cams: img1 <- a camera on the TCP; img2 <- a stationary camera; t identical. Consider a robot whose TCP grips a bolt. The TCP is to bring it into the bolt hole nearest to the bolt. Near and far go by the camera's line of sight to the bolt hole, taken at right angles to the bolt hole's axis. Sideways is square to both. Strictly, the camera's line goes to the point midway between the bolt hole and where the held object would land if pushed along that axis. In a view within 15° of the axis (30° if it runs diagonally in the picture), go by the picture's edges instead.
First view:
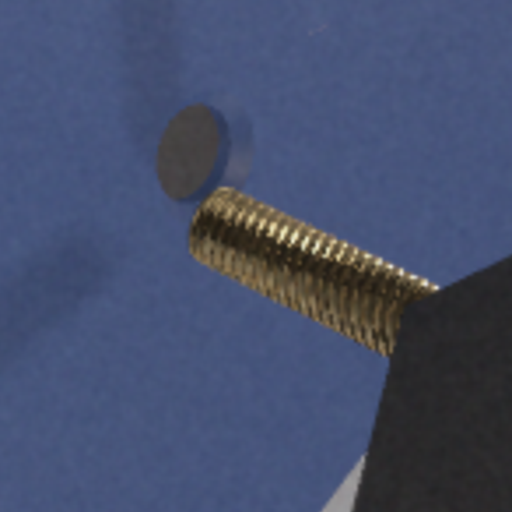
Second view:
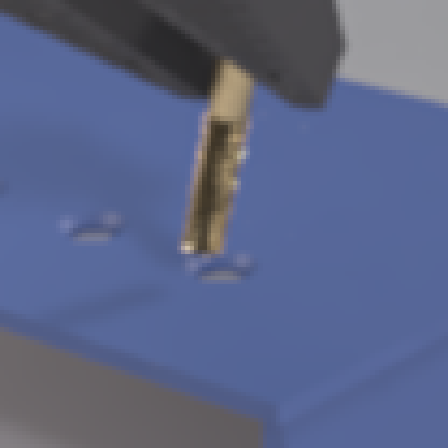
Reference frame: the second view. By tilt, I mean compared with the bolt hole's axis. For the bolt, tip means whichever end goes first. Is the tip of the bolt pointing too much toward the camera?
No
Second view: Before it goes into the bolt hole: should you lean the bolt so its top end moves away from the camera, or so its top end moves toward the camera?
away
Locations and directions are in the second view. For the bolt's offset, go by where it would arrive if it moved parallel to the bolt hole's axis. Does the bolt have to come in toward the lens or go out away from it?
out
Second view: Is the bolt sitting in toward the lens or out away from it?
in
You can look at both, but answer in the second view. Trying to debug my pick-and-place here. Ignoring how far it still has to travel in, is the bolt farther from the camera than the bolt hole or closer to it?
Closer
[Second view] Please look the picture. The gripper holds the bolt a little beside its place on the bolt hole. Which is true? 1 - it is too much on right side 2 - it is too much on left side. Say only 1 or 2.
2
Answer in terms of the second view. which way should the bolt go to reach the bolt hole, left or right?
right
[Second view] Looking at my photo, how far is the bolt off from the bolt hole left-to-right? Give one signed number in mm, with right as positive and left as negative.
-2.1 mm
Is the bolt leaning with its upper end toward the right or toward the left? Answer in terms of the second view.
Its upper end is leaning toward the right.
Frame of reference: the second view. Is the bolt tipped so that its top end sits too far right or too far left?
right
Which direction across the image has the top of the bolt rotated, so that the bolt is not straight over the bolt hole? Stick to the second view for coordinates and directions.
Right
